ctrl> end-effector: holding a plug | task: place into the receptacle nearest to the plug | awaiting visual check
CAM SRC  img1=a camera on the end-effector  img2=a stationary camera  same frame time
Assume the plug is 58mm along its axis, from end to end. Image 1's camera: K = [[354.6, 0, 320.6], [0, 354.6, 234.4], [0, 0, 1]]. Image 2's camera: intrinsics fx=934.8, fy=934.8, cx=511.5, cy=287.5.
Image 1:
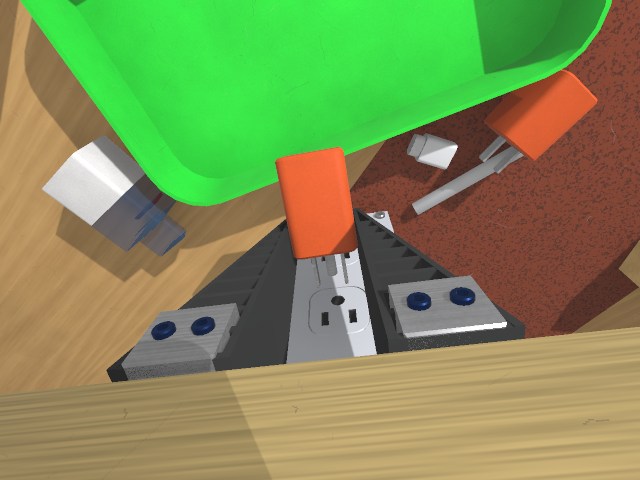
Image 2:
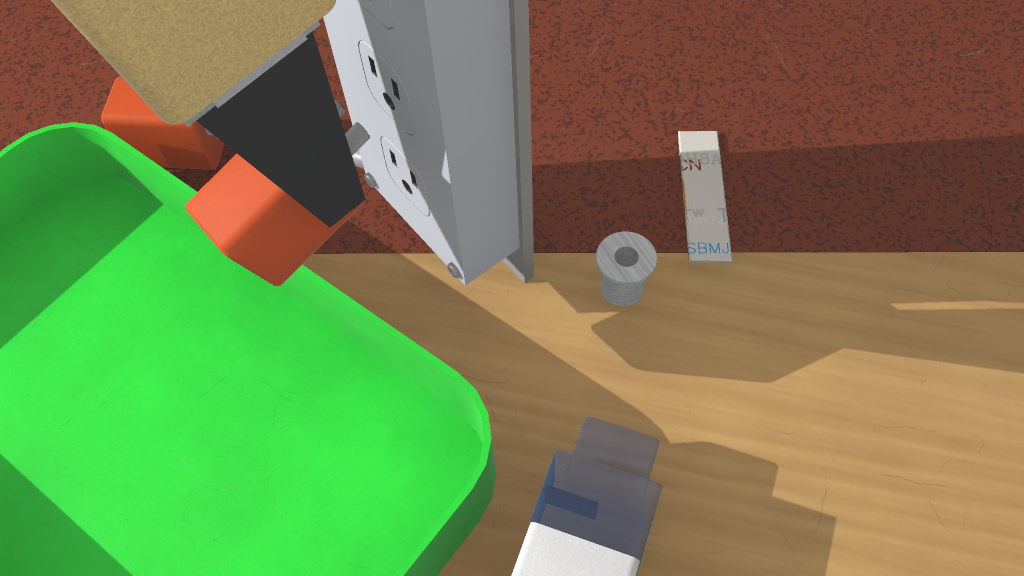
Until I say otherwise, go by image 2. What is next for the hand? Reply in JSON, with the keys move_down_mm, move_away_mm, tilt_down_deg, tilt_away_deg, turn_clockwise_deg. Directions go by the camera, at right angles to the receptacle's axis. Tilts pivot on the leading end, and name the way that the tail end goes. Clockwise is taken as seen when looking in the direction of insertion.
{"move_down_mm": -4.8, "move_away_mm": -4.5, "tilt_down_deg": -13, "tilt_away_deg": -13, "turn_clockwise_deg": 1}
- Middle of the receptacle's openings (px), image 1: [338, 309]
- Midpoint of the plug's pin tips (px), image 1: [332, 279]
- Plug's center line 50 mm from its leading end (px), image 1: [313, 171]
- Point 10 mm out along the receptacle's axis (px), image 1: [335, 293]
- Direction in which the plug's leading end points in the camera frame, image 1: [0.17, 0.96, 0.24]
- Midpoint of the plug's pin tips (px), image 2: [358, 123]
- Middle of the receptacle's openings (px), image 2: [386, 89]
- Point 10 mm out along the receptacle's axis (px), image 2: [361, 104]
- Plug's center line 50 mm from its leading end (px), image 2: [249, 231]
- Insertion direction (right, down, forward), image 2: [0.78, -0.55, 0.30]
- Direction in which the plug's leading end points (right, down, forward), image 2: [0.71, -0.71, 0.02]
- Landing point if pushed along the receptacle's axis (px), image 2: [390, 104]
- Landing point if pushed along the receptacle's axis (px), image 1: [336, 299]
